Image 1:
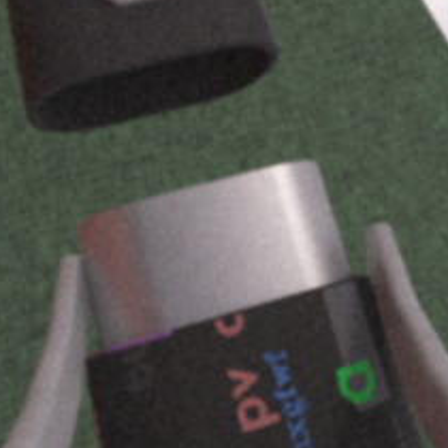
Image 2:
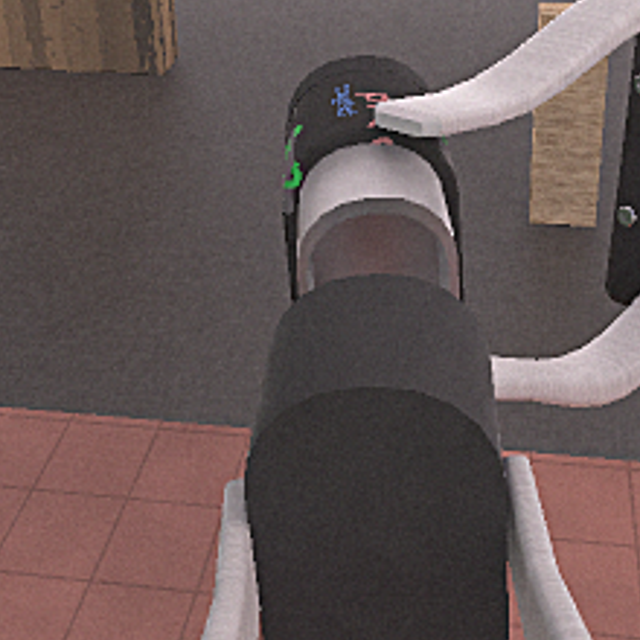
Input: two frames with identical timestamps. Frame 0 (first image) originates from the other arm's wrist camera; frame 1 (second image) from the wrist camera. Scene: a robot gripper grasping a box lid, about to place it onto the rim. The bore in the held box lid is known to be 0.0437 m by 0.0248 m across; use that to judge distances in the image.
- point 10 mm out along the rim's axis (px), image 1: (184, 140)

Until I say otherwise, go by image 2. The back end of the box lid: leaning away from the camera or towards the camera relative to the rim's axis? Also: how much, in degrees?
0°
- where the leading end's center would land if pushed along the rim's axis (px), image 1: (184, 201)

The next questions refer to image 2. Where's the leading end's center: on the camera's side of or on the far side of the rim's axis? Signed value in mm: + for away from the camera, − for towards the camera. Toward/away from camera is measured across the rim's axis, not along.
2

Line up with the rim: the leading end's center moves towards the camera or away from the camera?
towards
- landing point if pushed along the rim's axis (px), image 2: (376, 341)
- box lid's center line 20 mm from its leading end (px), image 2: (380, 546)
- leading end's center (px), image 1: (157, 89)
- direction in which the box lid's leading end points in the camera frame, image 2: [0.03, -0.34, 0.94]
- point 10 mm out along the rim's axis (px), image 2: (386, 366)

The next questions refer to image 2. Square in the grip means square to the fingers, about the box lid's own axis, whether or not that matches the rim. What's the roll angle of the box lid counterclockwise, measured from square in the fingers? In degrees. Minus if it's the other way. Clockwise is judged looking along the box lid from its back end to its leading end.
0
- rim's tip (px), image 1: (198, 196)
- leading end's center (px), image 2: (384, 430)
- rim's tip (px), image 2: (381, 326)
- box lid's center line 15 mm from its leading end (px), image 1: (137, 17)

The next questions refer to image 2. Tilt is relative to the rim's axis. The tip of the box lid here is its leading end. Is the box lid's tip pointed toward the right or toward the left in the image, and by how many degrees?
Toward the right, 5°

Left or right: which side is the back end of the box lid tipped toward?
Left

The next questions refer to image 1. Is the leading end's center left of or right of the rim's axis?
left

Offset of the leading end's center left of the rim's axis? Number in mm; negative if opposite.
3
